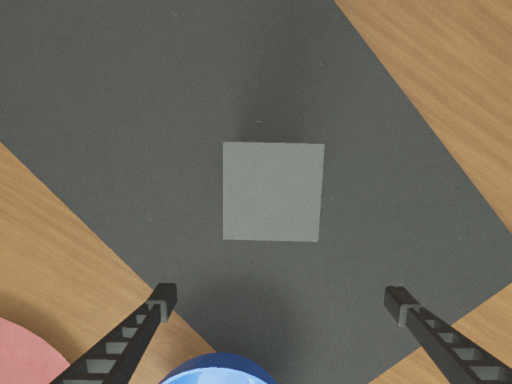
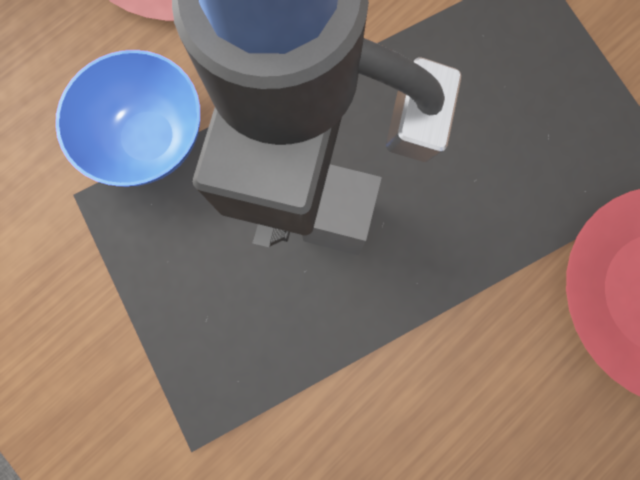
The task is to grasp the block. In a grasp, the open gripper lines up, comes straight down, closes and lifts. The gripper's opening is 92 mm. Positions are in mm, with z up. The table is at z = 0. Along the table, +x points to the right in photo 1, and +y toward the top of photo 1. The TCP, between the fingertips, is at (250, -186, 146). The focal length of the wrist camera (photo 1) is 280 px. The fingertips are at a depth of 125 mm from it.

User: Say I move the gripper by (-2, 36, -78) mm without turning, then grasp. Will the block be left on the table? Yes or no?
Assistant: No

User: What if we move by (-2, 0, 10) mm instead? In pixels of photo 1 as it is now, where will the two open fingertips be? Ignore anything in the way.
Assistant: (164, 306) and (389, 309)

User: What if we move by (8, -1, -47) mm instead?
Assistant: (212, 252) and (363, 254)

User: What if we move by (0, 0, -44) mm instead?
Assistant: (198, 253) and (351, 255)

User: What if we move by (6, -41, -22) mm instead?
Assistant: (203, 339) and (370, 341)

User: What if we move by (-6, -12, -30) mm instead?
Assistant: (183, 283) and (348, 285)

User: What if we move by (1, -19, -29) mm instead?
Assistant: (195, 295) and (359, 297)

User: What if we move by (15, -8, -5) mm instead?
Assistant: (214, 303) and (410, 306)
